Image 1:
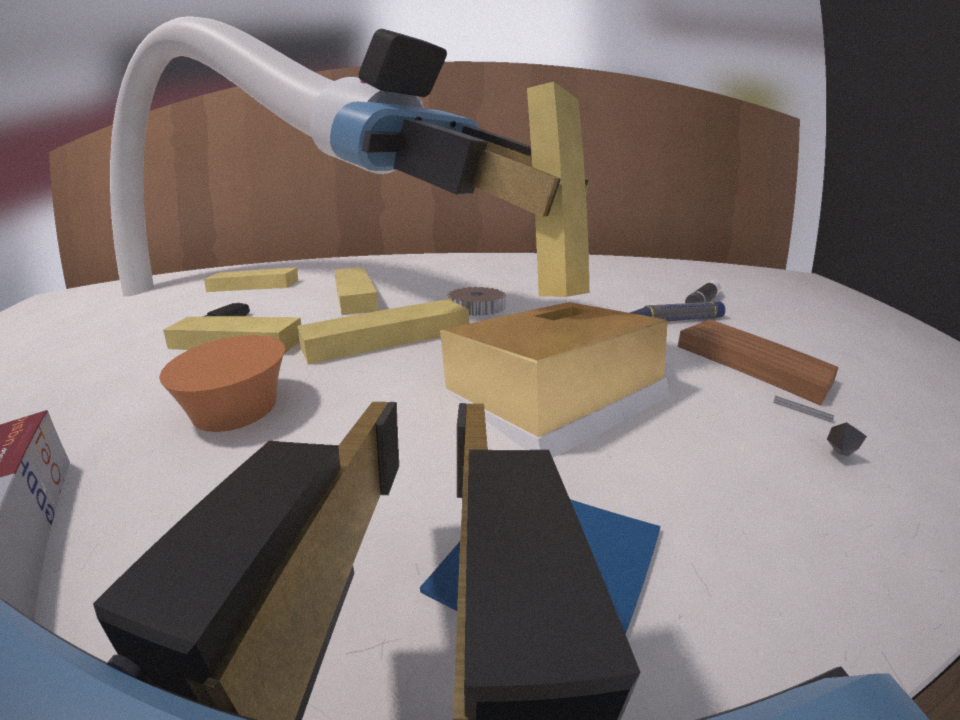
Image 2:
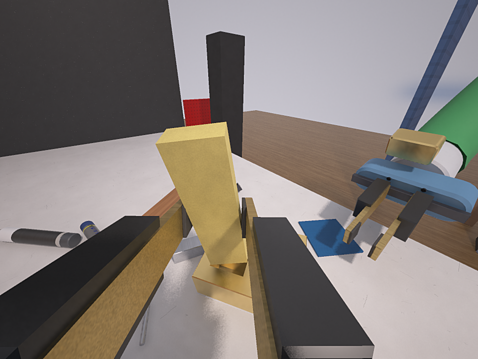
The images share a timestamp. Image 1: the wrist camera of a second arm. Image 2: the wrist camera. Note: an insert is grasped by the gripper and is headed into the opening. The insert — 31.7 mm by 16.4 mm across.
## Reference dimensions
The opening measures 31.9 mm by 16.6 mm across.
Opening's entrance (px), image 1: (563,313)
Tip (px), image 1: (565,294)
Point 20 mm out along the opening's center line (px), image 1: (562,278)
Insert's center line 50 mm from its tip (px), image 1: (561,204)
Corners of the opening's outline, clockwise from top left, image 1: (532,315), (572,307), (593,310), (553,320)
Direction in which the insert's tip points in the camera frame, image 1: [0.05, 0.98, 0.21]
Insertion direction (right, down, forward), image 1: [0.07, 0.95, 0.31]
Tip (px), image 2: (229,254)
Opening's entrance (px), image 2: (229,262)
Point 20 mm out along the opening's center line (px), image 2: (228,250)
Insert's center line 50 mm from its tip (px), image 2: (218,219)
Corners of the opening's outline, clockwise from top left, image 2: (217,249), (248,259), (243,276), (209,265)
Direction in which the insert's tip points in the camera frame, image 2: [0.12, 0.77, 0.63]
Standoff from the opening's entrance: 10.9 mm
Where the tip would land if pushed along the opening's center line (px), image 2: (229,260)
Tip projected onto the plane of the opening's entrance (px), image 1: (565,313)
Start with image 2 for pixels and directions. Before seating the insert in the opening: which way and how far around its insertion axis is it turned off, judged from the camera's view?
counterclockwise 18.7°
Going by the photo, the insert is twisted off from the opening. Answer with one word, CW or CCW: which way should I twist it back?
CW
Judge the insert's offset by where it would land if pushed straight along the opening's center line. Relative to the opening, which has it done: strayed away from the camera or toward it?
away
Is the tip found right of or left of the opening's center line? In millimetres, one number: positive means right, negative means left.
0.7
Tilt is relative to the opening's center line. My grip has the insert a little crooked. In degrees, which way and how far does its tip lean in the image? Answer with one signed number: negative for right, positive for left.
-5.6°
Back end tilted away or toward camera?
toward
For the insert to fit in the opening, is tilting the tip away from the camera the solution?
No
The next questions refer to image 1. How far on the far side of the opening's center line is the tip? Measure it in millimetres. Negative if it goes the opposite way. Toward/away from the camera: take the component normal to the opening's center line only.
-1.0
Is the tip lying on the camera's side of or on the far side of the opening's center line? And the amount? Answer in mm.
Camera's side, 1.0 mm
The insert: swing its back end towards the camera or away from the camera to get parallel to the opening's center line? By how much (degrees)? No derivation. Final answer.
Towards, 5.9°
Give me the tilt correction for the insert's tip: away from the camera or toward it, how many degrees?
Away from the camera, 5.9°
